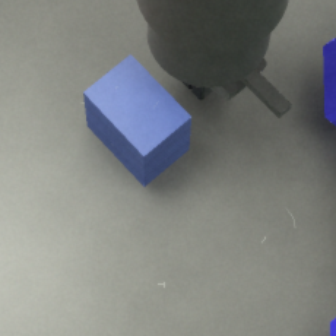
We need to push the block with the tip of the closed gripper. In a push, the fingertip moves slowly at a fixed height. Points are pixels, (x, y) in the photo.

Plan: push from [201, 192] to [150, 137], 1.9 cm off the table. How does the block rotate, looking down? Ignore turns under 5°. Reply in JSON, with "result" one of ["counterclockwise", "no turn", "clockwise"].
{"result": "no turn"}
